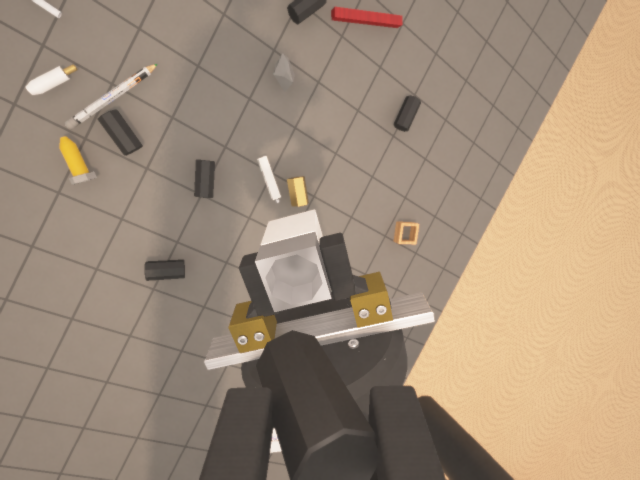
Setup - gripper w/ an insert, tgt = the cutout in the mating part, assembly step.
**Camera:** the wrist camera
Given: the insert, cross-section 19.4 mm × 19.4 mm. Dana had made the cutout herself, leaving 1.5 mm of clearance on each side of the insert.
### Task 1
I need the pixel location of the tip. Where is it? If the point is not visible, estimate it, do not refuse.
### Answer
(289, 359)
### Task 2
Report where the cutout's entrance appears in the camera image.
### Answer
(294, 280)
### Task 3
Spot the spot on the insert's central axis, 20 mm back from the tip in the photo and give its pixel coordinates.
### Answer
(310, 405)
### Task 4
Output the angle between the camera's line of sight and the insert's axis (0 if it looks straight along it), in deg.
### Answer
39
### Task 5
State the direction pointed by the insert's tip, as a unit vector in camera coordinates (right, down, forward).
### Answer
[-0.35, -0.30, 0.89]
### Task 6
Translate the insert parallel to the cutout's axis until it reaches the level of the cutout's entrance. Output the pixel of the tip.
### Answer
(296, 286)
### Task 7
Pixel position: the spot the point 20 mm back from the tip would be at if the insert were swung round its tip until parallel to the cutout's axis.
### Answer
(284, 414)
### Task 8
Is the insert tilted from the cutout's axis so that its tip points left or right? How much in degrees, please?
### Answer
19 degrees left
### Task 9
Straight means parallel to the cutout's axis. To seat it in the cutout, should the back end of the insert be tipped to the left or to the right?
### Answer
left
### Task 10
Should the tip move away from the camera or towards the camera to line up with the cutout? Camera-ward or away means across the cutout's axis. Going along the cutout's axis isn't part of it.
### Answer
towards
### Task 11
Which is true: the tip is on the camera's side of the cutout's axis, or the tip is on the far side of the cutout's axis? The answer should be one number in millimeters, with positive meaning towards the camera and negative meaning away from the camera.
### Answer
-2.8
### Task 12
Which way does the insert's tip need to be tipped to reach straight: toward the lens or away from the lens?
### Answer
Toward the lens, by 7°.
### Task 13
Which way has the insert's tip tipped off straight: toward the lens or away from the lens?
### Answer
Away from the lens, by 7°.
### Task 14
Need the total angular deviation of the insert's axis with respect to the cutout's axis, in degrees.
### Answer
20
